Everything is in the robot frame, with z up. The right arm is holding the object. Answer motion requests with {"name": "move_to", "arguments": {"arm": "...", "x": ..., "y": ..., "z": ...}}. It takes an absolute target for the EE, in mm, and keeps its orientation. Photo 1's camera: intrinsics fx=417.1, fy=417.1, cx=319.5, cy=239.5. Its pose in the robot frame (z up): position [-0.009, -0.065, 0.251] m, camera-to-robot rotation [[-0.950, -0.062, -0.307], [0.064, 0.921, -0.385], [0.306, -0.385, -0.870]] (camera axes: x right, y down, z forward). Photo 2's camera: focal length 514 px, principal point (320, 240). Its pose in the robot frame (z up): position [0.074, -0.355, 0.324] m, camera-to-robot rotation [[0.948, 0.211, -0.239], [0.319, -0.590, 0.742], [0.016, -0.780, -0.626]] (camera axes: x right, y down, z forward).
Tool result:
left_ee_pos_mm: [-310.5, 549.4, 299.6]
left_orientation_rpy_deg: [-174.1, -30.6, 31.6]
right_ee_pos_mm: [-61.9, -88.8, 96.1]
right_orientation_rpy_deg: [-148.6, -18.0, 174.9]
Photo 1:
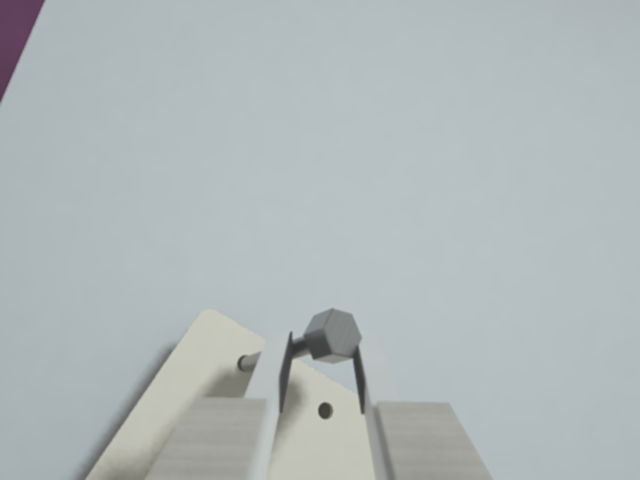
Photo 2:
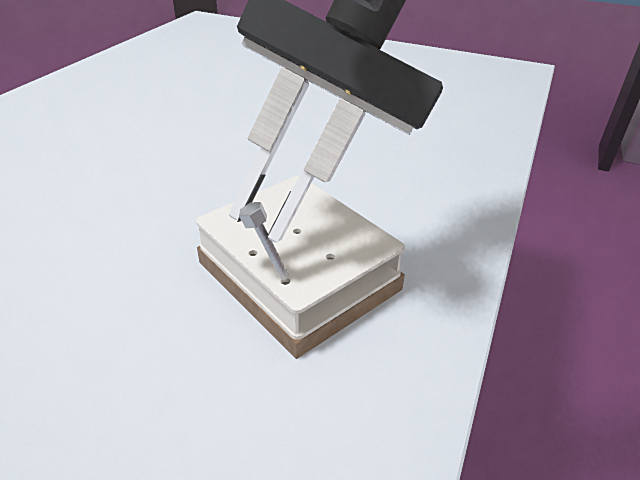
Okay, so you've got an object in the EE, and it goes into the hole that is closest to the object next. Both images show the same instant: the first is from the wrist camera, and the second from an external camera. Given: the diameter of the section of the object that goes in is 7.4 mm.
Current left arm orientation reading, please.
[-174.1, -30.6, 31.6]

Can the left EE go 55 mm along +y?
{"name": "move_to", "arguments": {"arm": "left", "x": -310.5, "y": 604.4, "z": 299.6}}
